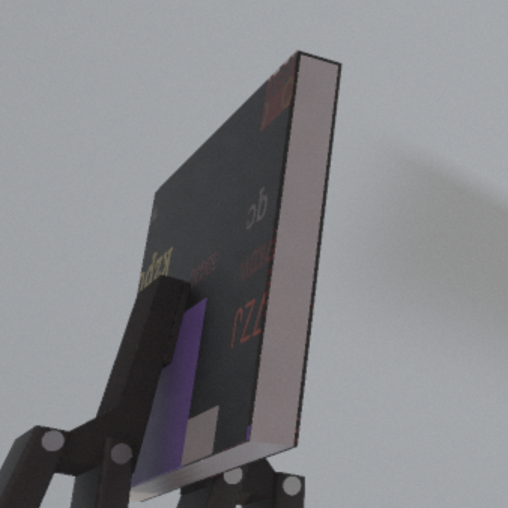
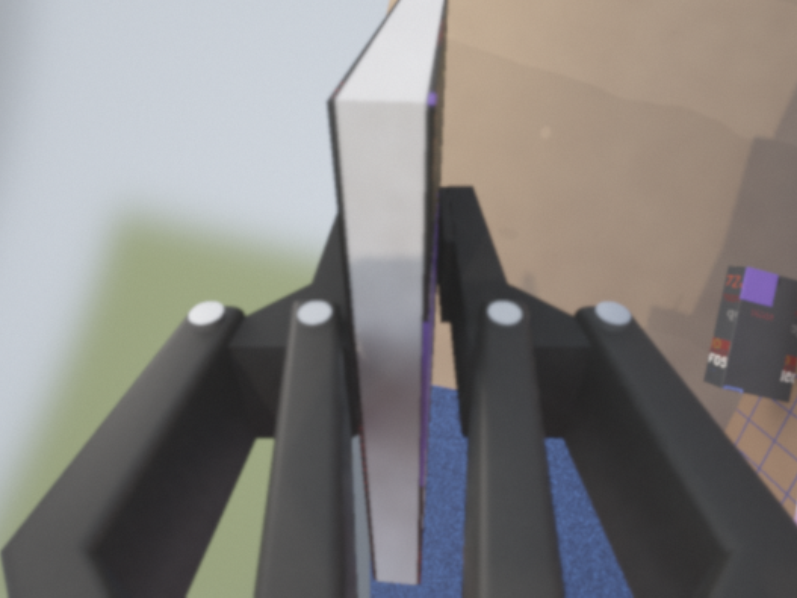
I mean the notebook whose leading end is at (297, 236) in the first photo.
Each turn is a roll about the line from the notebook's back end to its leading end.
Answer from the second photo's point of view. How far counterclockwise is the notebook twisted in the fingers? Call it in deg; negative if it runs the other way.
-5

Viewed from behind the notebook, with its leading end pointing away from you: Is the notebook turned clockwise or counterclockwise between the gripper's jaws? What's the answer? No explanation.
clockwise

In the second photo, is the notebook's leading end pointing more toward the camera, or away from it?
away

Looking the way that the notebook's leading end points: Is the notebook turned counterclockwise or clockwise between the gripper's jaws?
clockwise
